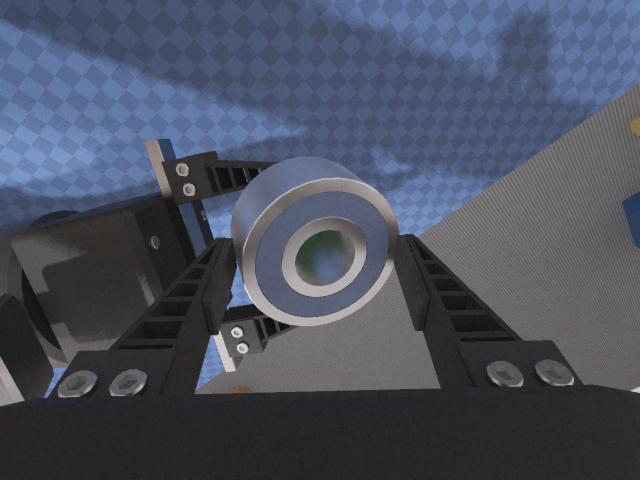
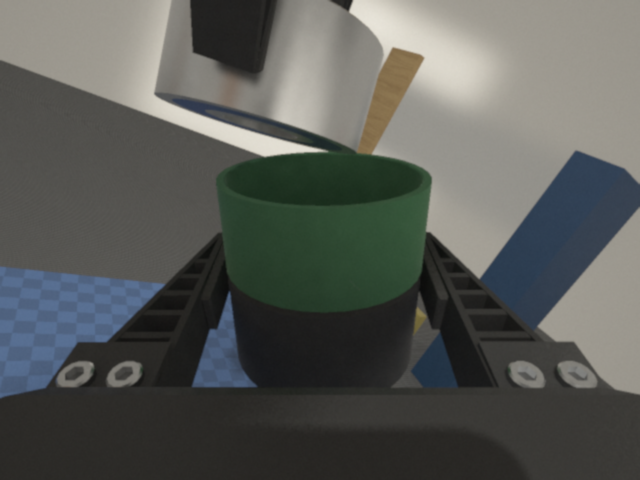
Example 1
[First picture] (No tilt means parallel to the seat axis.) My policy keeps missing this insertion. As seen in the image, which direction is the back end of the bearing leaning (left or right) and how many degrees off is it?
Right, 18.7 degrees
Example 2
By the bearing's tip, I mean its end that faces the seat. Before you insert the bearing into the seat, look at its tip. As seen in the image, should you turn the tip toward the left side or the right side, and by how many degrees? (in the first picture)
The right side, 18.7 degrees
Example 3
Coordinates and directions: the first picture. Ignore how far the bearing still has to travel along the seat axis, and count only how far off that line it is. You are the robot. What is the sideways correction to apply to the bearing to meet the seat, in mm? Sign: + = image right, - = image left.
+4 mm
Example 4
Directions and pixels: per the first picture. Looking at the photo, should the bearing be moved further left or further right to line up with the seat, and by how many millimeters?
Further right, 4 mm
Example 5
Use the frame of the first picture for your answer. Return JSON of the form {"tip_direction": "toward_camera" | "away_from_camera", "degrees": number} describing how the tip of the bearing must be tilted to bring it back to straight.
{"tip_direction": "away_from_camera", "degrees": 11.0}
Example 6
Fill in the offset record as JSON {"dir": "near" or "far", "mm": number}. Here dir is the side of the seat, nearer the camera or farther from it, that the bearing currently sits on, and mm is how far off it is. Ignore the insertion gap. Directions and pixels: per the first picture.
{"dir": "near", "mm": 14}
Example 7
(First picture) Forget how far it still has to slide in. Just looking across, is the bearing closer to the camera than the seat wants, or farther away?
closer
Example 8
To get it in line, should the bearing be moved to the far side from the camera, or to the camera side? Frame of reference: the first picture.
To the far side from the camera, 14 mm.
